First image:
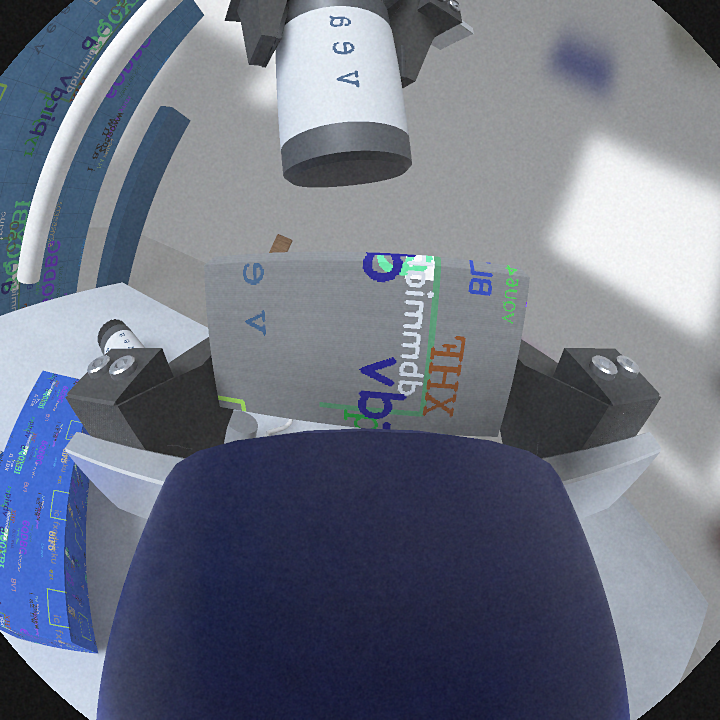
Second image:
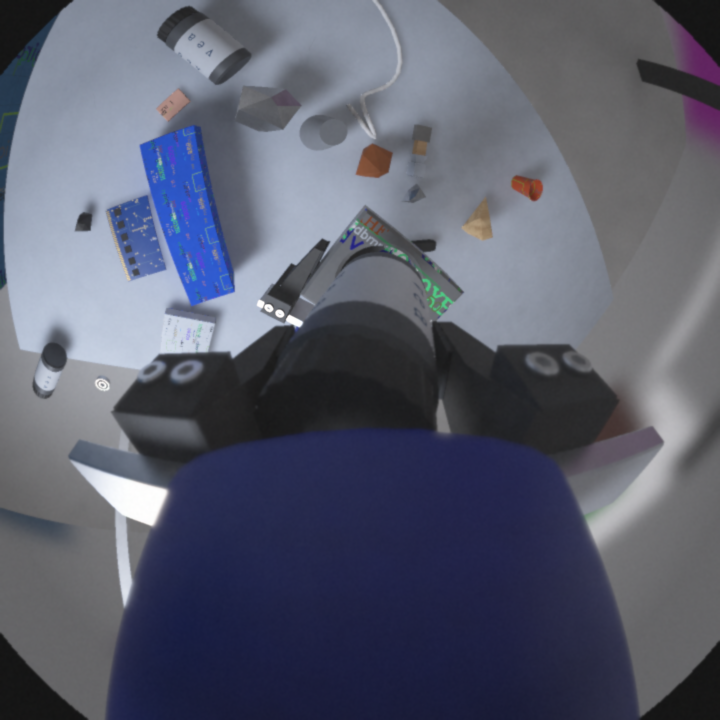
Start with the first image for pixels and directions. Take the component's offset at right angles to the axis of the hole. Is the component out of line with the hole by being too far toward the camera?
No
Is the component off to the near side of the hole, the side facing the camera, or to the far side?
far
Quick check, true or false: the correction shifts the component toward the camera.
True
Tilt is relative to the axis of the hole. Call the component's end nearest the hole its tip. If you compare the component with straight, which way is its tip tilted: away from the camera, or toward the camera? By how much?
Away from the camera, 4 degrees
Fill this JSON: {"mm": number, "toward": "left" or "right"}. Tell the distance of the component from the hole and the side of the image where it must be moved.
{"mm": 3, "toward": "right"}
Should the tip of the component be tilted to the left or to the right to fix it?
The tip should be tilted to the left.
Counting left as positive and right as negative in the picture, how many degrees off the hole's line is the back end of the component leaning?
8°
